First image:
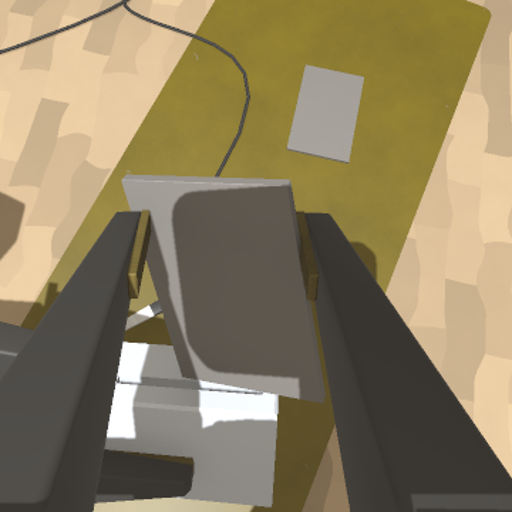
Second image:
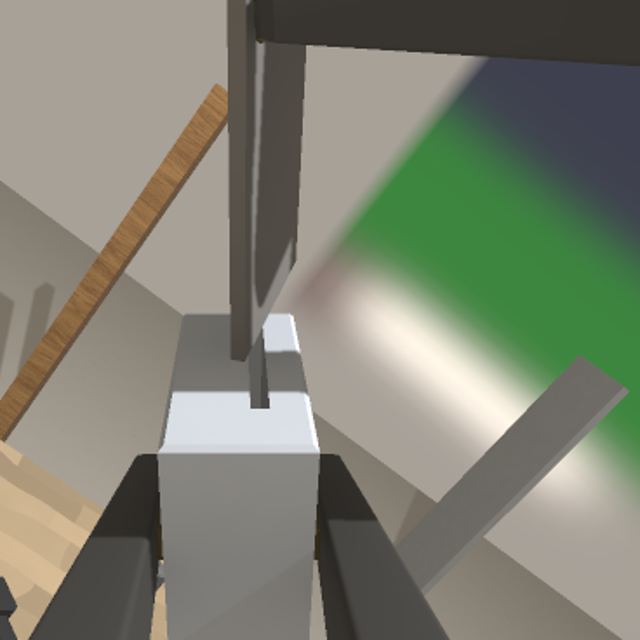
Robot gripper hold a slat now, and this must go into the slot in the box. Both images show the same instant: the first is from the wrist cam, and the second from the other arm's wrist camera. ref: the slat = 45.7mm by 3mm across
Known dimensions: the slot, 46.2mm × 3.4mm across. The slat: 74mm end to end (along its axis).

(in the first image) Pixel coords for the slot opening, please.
[189, 384]

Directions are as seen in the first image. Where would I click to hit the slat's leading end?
[250, 386]

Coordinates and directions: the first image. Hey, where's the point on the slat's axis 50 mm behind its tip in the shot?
[219, 255]

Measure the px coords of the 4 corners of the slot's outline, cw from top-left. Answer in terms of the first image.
[118, 374], [263, 386], [262, 395], [116, 383]

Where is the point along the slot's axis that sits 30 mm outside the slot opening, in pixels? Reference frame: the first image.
[186, 312]

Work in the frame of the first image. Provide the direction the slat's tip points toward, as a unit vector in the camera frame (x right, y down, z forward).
[0.20, 0.86, 0.47]

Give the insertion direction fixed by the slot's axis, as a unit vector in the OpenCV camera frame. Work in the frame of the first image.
[0.01, 0.87, 0.50]

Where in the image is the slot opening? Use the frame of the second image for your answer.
[257, 358]

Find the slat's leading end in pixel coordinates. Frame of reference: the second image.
[266, 306]

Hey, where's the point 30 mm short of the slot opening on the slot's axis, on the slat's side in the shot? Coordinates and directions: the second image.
[259, 207]

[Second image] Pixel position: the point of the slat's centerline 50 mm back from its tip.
[272, 65]

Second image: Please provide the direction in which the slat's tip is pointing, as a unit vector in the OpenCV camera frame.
[0.00, 0.79, 0.62]

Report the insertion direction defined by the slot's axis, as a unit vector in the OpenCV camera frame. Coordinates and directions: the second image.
[0.00, 0.89, 0.46]

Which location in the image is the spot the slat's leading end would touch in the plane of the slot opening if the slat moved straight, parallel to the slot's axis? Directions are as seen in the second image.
[266, 324]

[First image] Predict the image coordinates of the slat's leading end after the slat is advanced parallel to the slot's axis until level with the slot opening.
[250, 396]

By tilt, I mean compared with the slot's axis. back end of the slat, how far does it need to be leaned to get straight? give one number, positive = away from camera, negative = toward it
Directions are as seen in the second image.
+11.0°

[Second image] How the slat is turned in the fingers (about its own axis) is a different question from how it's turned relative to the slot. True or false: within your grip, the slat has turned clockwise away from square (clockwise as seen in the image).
True

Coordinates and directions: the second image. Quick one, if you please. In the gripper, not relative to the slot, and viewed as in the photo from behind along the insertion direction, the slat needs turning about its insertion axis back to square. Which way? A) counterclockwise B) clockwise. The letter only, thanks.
A

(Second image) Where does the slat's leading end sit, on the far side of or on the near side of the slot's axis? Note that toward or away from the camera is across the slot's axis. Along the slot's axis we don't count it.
far side

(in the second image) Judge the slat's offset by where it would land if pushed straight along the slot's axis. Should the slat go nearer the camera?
Yes

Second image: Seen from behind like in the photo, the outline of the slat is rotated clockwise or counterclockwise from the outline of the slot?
clockwise

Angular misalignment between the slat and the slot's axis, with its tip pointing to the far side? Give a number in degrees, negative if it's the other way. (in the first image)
-1.3

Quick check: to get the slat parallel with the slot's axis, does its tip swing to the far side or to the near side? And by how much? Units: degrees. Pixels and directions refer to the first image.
far side, 1.3 degrees
